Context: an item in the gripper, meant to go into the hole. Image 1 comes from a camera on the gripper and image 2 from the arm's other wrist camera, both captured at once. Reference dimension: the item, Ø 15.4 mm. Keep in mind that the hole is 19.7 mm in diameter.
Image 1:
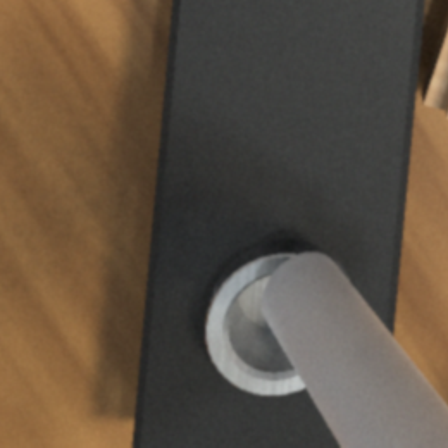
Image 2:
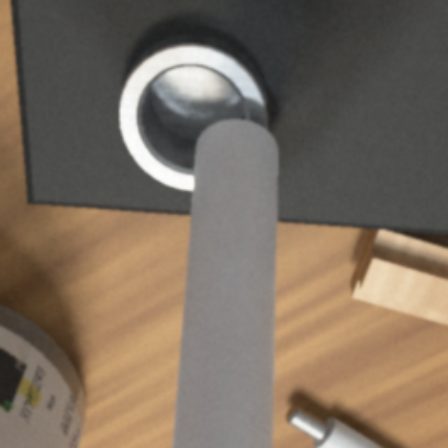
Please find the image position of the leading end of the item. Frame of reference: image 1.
(302, 292)
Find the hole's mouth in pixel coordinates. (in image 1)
(279, 325)
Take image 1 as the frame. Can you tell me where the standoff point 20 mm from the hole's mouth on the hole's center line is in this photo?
(271, 387)
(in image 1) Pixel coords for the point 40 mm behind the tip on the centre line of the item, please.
(380, 407)
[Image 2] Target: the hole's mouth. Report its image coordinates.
(193, 121)
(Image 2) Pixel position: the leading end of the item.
(237, 152)
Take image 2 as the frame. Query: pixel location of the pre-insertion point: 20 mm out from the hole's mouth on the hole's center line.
(184, 162)
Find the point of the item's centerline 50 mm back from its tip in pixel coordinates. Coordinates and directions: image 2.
(226, 366)
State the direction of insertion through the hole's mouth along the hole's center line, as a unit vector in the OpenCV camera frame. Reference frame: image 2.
[0.00, -0.61, 0.79]
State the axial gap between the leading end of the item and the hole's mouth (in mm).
4 mm
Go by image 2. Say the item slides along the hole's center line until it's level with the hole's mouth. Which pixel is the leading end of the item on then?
(238, 144)
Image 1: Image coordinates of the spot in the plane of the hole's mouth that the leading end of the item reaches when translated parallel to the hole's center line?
(303, 282)
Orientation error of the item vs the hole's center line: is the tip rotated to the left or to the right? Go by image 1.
left
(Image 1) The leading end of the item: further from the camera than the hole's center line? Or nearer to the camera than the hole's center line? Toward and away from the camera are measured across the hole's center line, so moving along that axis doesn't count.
nearer
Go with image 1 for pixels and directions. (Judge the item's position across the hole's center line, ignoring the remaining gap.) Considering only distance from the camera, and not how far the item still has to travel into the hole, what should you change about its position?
Move it farther from the camera
